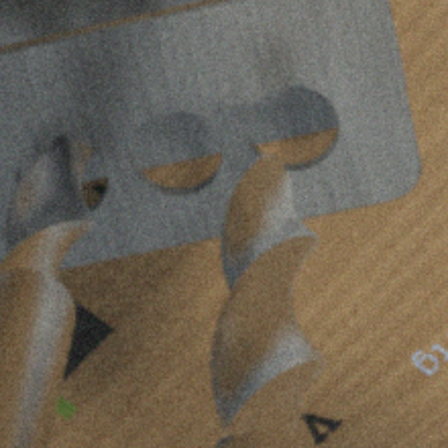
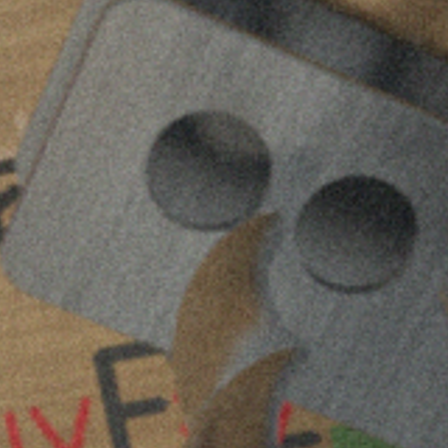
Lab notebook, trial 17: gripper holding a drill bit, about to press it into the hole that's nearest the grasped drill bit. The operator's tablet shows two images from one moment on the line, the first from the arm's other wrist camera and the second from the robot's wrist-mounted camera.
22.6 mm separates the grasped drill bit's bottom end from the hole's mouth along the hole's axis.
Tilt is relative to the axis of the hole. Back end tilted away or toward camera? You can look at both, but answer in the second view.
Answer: away
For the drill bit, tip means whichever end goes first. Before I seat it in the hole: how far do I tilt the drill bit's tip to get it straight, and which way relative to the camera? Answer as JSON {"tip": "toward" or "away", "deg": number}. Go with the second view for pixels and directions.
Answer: {"tip": "away", "deg": 3}
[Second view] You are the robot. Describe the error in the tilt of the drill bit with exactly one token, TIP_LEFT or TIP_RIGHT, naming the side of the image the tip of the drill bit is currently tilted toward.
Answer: TIP_RIGHT
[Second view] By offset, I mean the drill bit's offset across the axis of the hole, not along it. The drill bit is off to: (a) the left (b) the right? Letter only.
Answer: b
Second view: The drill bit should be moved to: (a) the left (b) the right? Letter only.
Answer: a
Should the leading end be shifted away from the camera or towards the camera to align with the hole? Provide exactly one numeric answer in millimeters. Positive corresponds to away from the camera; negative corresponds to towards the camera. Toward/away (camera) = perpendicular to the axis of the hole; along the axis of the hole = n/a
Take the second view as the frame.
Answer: -2.1
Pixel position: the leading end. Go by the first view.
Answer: (271, 196)
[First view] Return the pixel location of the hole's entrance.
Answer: (292, 128)
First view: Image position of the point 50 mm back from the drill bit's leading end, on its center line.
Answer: (268, 373)
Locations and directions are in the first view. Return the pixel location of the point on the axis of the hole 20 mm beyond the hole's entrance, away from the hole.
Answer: (294, 187)
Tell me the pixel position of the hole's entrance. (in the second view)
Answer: (209, 172)
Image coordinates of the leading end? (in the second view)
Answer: (240, 259)
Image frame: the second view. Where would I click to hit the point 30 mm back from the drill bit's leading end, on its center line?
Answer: (243, 393)
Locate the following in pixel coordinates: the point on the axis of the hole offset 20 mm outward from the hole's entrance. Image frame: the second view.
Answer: (214, 233)
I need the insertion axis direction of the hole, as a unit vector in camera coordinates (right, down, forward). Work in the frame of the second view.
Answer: [-0.03, -0.41, 0.91]
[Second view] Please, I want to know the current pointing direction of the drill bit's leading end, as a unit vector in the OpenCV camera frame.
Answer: [0.00, -0.45, 0.89]
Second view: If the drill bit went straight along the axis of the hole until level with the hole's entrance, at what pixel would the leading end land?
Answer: (232, 188)
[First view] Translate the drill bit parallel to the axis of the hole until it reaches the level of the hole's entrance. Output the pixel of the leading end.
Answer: (271, 129)
